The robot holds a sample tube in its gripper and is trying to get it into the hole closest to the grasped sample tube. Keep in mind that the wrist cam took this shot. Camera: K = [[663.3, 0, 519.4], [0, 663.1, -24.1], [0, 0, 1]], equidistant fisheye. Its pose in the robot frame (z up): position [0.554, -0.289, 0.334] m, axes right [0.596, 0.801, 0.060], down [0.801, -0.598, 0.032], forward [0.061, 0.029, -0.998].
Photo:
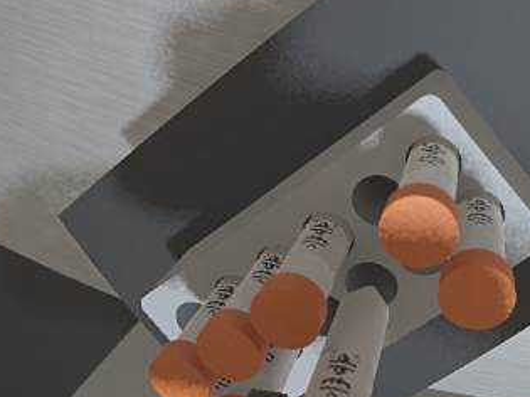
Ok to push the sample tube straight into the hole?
Yes. It's lined up and straight, so guide it straight in.
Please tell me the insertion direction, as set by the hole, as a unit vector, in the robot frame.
[0.00, 0.00, -1.00]
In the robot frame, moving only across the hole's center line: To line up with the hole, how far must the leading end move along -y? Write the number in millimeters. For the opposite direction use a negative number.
0.0
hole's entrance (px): [371, 285]
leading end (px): [370, 290]
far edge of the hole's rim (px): [364, 306]
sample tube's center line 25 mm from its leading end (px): [357, 332]
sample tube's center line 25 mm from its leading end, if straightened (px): [357, 332]
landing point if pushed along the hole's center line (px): [372, 286]
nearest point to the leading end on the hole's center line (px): [369, 289]
